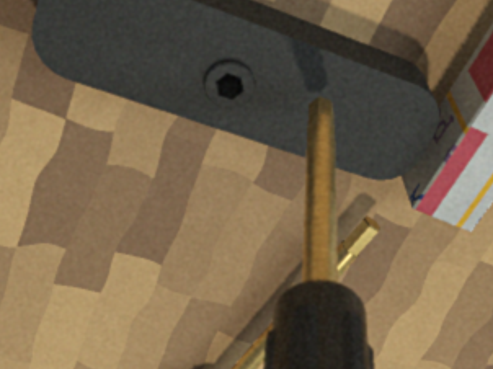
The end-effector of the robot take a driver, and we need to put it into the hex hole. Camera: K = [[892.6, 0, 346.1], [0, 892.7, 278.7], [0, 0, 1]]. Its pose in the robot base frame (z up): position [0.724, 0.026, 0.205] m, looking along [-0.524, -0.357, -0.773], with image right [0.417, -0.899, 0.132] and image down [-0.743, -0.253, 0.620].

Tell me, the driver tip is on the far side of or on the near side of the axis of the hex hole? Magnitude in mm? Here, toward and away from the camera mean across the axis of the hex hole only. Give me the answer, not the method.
5.9 mm to the far side
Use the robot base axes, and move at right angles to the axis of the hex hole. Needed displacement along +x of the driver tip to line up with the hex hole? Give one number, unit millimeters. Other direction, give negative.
-4.9
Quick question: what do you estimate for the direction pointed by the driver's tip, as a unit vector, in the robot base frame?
[0.00, -0.12, -0.99]
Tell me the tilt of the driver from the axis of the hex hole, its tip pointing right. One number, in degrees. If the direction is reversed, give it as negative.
6.1
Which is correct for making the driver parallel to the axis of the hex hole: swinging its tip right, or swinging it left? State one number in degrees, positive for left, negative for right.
6.1
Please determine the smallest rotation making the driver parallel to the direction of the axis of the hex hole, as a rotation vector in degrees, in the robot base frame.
[7, 0, 0]
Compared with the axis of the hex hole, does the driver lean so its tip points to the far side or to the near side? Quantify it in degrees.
3.6 degrees to the far side
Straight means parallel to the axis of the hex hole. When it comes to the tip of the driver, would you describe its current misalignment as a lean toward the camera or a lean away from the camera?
Away
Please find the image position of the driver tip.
x=321, y=107
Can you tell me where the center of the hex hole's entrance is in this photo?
x=229, y=86
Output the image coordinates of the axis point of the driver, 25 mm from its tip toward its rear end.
x=320, y=159
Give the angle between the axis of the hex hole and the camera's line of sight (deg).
26.3
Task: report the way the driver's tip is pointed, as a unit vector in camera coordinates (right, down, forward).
[-0.02, -0.58, 0.81]
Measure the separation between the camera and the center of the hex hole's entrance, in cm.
21.1 cm
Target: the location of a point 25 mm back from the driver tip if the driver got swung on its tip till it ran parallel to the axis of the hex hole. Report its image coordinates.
x=334, y=164
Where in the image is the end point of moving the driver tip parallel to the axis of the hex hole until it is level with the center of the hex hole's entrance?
x=318, y=97
